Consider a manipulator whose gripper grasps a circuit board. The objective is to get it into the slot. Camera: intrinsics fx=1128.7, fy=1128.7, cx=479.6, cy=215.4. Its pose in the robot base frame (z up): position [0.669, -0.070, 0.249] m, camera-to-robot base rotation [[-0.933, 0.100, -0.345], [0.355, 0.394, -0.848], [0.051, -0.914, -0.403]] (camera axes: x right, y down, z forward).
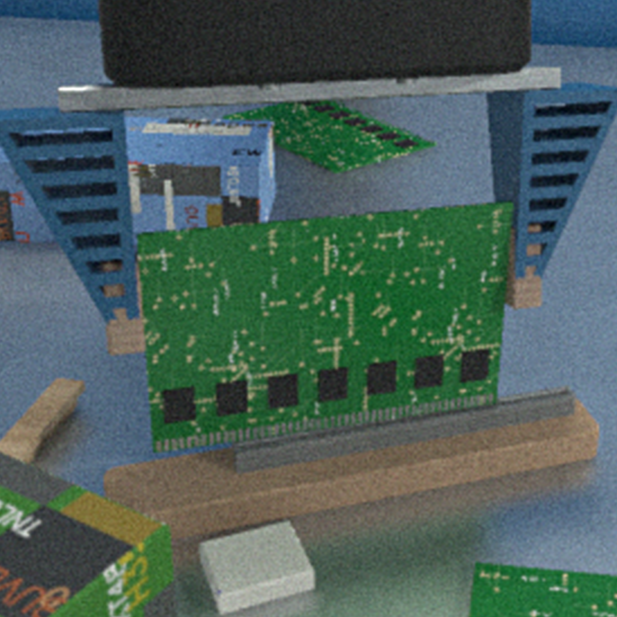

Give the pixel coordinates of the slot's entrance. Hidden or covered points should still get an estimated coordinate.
(412, 417)

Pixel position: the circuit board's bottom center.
(332, 425)

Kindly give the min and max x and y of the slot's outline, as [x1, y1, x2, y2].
[248, 390, 561, 447]

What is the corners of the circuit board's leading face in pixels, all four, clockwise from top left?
(162, 448), (486, 401), (488, 404), (163, 452)

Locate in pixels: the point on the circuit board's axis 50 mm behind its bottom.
(334, 273)

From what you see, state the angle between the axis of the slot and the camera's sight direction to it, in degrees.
56°

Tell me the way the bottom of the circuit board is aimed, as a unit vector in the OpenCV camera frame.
[-0.06, 0.90, 0.43]

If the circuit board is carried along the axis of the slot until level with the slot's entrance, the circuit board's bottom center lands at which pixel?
(332, 429)

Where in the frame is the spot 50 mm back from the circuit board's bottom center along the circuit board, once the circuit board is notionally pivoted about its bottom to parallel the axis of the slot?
(332, 270)

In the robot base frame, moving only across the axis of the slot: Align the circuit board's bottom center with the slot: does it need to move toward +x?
no

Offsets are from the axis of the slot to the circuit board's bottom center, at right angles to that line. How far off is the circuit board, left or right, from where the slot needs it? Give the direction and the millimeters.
23.0 mm left

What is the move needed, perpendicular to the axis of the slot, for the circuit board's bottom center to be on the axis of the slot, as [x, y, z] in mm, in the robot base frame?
[-23.8, 0.7, 0.0]

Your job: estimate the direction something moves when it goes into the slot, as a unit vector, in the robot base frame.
[0.00, 0.00, -1.00]

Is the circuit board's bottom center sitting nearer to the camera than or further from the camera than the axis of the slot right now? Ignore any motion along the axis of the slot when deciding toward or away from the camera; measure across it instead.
nearer

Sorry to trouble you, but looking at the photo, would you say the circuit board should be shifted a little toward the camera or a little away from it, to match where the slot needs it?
away

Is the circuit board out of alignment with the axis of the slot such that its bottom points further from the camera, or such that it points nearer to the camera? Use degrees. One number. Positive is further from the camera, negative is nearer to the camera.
2

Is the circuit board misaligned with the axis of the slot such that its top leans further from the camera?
no

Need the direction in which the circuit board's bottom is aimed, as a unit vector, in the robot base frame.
[0.00, -0.03, -1.00]

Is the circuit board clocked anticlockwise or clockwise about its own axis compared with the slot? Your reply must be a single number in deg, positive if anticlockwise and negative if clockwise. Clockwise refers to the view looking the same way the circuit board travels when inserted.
-2

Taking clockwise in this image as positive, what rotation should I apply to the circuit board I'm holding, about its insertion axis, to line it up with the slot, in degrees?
-2°

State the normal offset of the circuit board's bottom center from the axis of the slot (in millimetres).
23.8 mm
